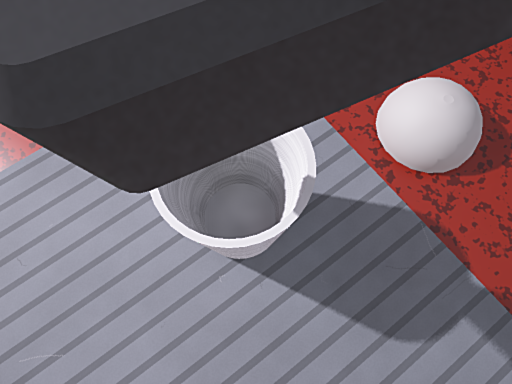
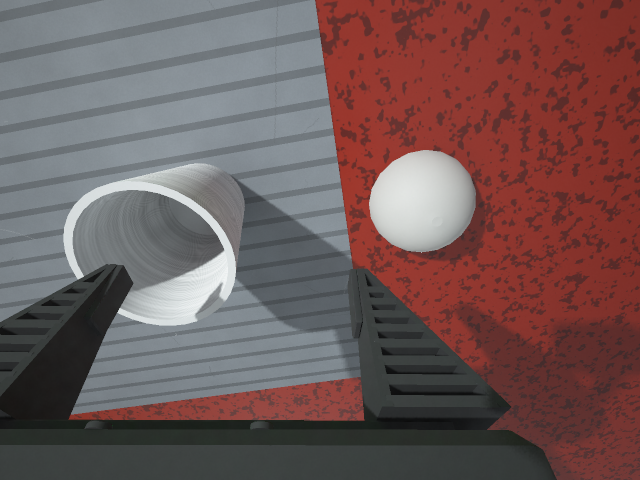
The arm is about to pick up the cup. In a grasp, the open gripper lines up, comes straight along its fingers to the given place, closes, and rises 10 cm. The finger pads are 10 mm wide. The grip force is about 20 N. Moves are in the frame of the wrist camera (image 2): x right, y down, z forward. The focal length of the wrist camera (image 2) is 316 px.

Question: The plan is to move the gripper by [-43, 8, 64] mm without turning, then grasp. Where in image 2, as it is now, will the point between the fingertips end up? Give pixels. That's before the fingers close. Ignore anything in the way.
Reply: [193, 277]

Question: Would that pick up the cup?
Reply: No
